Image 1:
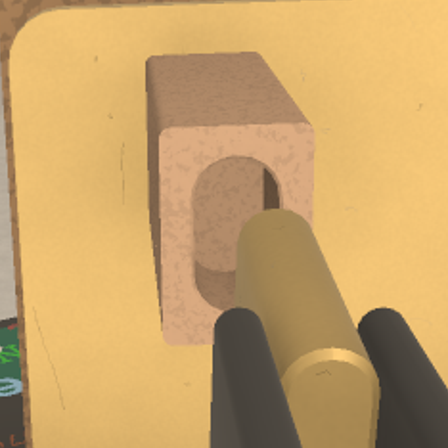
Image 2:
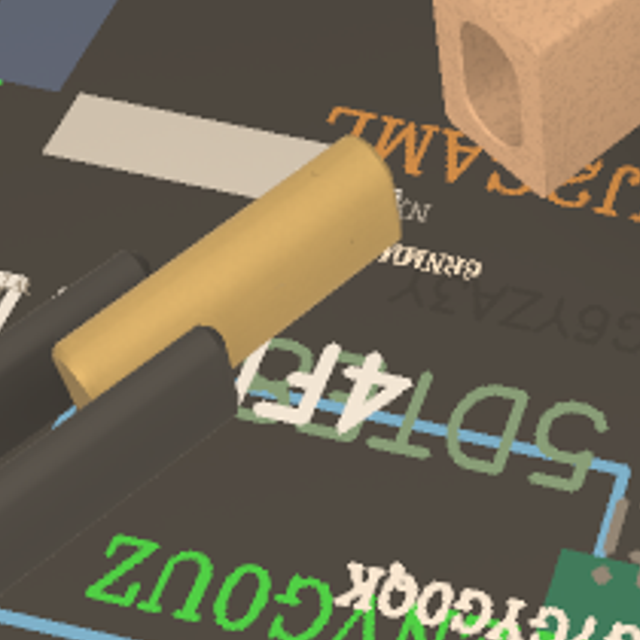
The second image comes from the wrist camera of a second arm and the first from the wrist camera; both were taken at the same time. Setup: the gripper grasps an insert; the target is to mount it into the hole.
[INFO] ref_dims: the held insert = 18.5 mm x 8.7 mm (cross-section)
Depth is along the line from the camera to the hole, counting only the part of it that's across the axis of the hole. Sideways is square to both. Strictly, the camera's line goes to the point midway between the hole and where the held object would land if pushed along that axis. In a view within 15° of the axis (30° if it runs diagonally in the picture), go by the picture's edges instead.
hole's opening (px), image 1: (236, 238)
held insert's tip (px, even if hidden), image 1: (272, 283)
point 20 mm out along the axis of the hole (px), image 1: (253, 288)
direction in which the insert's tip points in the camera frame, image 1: [0.00, -0.41, 0.91]
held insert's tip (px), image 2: (377, 185)
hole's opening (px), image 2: (489, 87)
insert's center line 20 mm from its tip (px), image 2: (237, 289)
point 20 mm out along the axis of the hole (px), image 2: (361, 178)
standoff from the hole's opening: 19.5 mm
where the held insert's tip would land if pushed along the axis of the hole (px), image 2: (501, 96)
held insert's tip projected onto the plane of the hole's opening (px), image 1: (254, 235)

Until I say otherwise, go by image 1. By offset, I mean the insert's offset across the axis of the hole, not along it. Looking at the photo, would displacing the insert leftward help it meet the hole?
Yes

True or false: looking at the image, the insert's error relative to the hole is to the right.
True

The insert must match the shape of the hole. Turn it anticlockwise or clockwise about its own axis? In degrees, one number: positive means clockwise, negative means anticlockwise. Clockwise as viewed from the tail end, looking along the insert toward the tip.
-2.1

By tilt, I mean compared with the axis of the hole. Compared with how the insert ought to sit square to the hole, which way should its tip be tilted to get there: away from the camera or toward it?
Away from the camera

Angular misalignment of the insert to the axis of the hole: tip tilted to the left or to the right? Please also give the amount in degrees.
1.0° right

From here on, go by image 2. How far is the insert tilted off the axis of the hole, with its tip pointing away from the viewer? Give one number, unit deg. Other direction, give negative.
-2.1

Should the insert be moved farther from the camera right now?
Yes

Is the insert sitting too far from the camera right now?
No

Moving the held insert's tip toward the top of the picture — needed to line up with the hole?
yes

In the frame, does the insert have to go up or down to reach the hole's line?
It has to go up in the frame.
